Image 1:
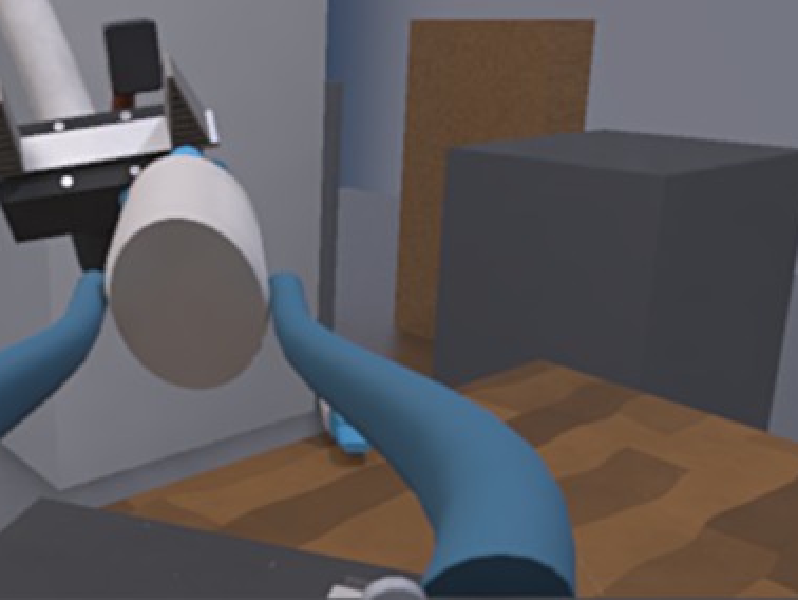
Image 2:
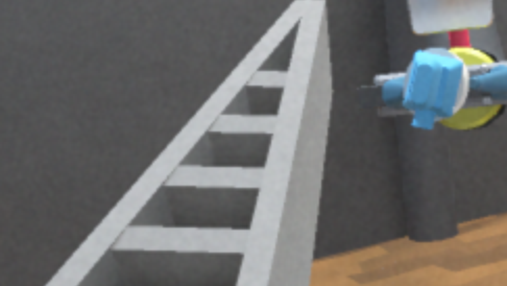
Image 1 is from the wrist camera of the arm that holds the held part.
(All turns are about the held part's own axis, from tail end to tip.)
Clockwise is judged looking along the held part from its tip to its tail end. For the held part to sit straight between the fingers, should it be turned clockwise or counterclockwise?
counterclockwise
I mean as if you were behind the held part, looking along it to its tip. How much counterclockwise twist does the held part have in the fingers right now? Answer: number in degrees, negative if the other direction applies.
19.2
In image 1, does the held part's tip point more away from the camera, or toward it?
away
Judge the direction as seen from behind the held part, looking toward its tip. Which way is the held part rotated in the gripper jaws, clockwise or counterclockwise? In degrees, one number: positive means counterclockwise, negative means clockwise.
19.2
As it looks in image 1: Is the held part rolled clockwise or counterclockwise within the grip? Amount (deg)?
19.2° counterclockwise
